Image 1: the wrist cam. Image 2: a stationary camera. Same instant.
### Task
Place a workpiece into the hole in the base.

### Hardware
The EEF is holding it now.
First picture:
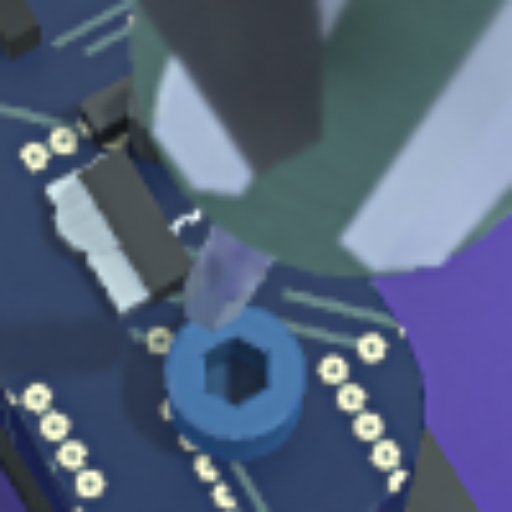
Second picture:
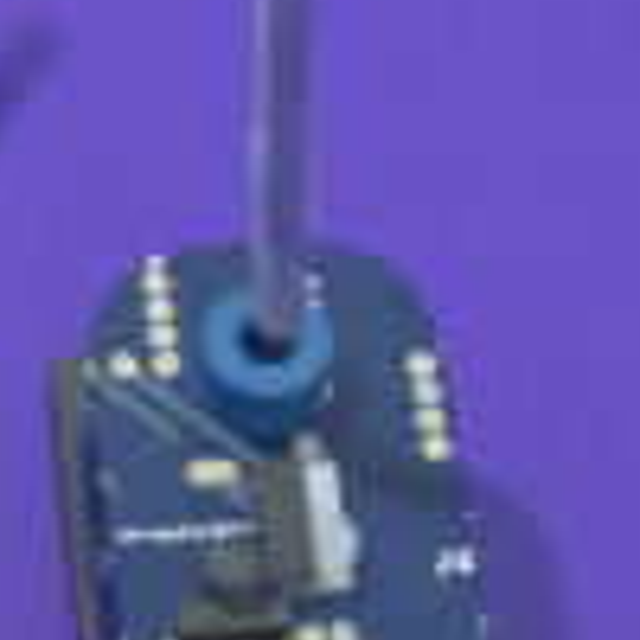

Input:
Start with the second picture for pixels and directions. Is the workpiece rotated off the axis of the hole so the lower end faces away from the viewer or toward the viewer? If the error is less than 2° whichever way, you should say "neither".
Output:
Toward

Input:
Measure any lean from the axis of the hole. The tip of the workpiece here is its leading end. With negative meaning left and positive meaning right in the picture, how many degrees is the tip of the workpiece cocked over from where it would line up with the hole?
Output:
4.6°

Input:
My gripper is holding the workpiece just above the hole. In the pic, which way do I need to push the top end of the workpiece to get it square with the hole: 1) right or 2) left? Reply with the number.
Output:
1

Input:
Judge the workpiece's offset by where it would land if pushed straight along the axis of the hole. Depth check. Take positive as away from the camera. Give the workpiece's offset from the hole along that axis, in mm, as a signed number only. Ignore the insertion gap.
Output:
-2.8

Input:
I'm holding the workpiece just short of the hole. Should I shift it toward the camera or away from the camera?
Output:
I should shift it away from the camera.

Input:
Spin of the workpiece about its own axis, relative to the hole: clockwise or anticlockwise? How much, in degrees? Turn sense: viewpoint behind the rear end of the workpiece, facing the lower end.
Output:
0.6° clockwise
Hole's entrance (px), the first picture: x=234, y=369
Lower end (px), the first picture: x=210, y=301
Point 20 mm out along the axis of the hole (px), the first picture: x=236, y=271
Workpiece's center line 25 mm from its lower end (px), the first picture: x=260, y=213
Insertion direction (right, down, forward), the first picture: [-0.07, 0.09, 0.99]
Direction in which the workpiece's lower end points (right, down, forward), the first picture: [-0.19, -0.02, 0.98]
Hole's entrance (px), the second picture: x=267, y=337
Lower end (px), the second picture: x=281, y=321
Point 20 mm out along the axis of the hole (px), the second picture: x=288, y=183
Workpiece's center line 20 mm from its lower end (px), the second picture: x=284, y=127
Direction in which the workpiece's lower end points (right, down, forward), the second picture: [0.05, 0.66, 0.75]
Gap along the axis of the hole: 0.0068 m
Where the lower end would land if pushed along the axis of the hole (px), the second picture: x=274, y=372
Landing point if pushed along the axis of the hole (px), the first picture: x=210, y=333

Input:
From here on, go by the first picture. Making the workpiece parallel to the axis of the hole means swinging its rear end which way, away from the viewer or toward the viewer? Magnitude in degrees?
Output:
6.3° away

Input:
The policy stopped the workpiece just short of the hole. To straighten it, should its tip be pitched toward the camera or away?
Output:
Its tip should be pitched toward the camera.
